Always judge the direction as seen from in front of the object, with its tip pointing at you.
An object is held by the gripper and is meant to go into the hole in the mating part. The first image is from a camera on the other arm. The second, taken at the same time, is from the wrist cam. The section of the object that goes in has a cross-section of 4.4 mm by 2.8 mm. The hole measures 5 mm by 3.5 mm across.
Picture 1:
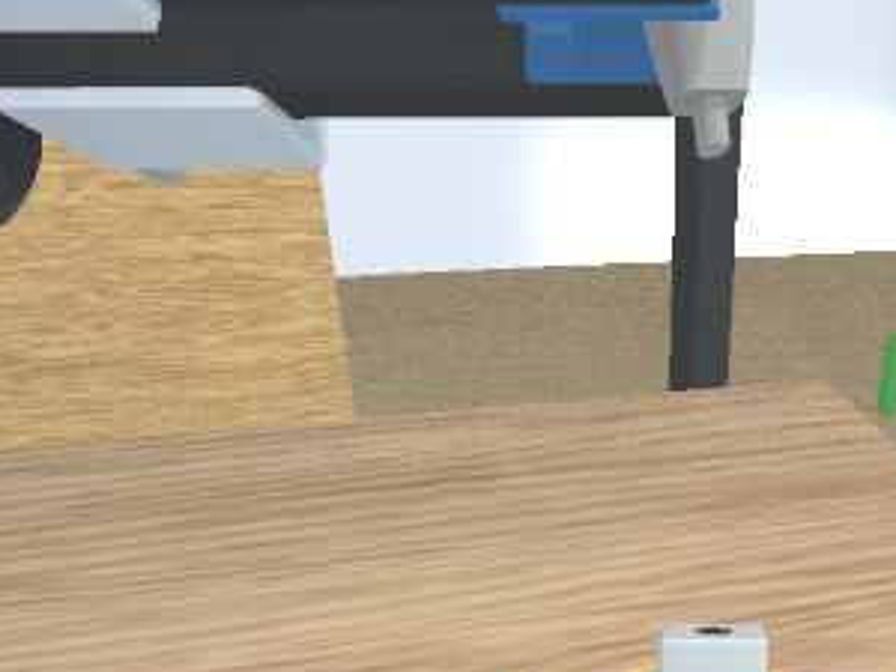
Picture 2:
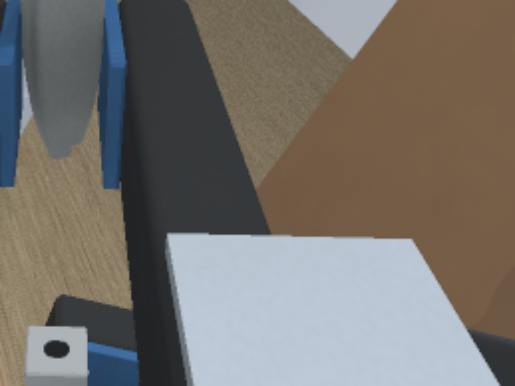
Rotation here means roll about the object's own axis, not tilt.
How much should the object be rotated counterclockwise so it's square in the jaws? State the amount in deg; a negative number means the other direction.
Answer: 20.8

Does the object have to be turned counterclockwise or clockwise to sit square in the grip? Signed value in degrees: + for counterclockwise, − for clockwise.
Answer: 20.8
